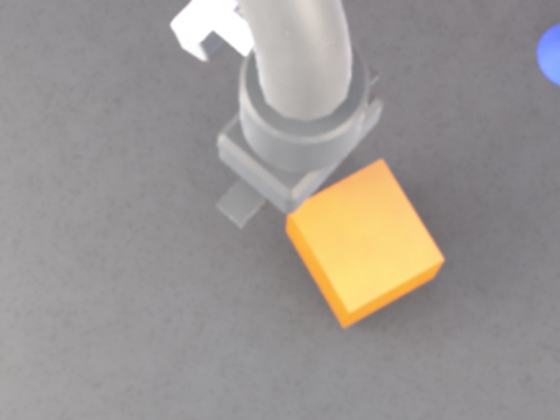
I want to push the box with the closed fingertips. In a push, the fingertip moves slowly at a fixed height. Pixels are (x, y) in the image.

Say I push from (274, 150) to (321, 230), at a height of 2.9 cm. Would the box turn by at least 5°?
Yes.

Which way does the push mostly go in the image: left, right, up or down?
down
